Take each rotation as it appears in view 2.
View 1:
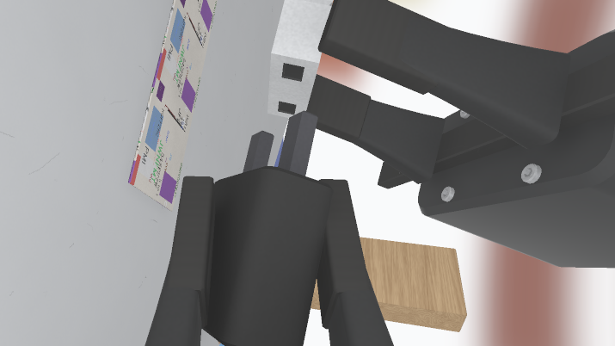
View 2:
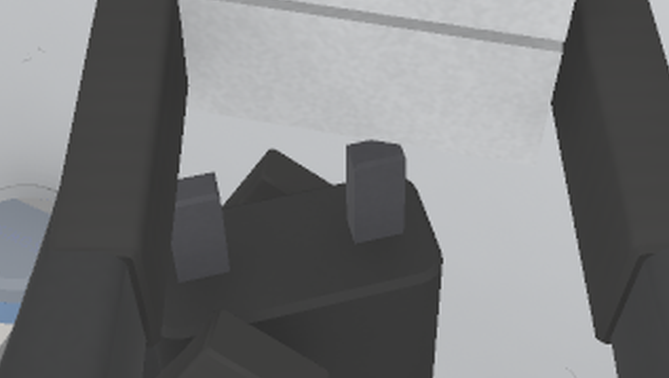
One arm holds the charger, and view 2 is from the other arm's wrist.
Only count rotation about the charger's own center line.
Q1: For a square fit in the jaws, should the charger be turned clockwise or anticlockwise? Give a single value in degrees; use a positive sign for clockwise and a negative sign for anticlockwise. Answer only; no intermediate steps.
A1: 22
